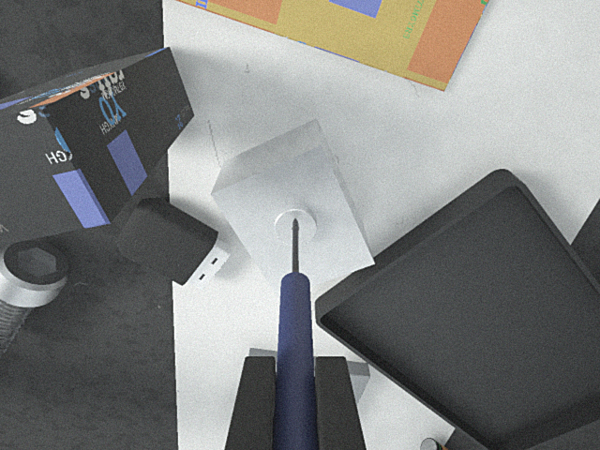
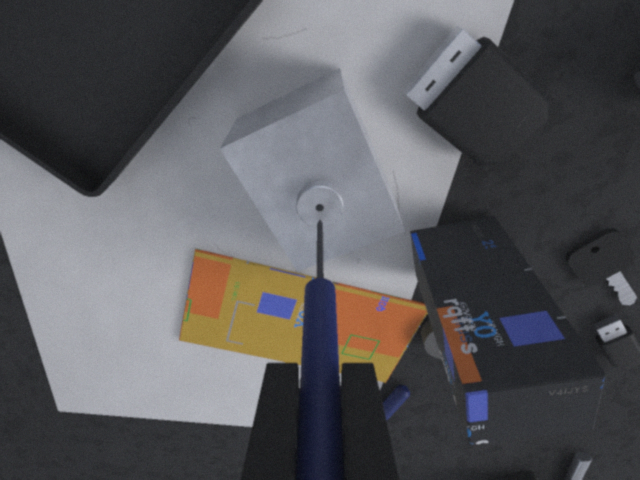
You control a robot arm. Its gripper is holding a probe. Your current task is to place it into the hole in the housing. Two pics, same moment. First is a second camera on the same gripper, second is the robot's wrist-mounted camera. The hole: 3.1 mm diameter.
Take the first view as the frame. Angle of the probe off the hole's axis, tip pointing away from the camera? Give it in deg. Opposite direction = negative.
0
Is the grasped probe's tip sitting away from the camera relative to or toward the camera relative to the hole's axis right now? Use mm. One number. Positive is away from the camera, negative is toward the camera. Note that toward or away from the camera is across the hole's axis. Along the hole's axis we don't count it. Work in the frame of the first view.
-5
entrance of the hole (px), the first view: [295, 228]
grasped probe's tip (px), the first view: [295, 218]
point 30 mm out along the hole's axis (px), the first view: [295, 278]
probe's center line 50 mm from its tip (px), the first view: [295, 312]
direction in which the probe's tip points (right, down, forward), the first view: [0.00, -0.53, 0.85]
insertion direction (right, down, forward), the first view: [0.00, -0.53, 0.85]
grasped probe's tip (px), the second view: [320, 219]
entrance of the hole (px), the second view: [319, 207]
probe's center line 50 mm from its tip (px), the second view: [320, 320]
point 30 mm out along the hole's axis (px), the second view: [319, 258]
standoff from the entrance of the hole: 0 mm
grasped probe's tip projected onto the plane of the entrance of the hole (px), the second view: [320, 219]
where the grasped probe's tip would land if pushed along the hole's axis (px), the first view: [295, 217]
